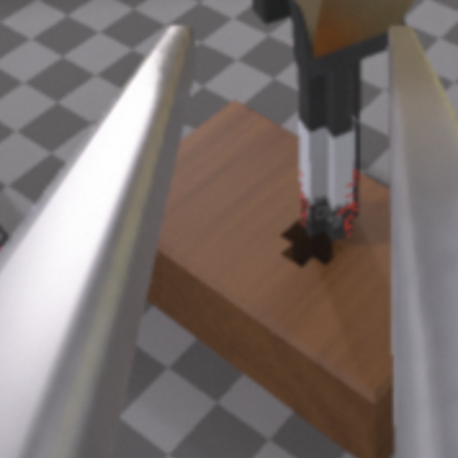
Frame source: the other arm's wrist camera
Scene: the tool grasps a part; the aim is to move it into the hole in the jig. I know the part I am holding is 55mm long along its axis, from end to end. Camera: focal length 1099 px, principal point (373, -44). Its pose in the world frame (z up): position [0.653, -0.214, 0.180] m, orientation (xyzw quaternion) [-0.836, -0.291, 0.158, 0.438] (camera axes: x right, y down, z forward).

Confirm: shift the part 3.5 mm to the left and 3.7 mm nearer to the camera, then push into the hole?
No. Twist the part 22° anticlockwise, as seen from its upper end. Then make that move, and slide it straight in.

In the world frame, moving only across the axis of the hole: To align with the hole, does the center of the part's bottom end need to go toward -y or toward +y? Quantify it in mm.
-y, 5.1 mm

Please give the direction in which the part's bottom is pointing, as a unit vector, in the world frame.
[-0.04, 0.00, -1.00]

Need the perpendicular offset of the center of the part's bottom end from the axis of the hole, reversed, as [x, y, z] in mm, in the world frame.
[0.0, -5.1, 0.0]

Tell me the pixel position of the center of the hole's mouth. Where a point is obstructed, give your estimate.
(312, 241)

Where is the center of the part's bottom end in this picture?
(330, 219)

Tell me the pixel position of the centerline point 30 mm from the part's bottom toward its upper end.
(329, 98)

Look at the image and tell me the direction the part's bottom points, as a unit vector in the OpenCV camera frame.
[-0.02, 0.81, 0.59]

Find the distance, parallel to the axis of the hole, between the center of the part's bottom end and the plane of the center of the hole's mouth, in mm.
1.4 mm

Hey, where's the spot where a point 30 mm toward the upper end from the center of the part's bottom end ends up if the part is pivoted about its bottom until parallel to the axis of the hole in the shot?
(324, 95)

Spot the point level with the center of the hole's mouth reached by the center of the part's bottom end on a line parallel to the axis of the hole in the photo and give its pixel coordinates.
(330, 224)
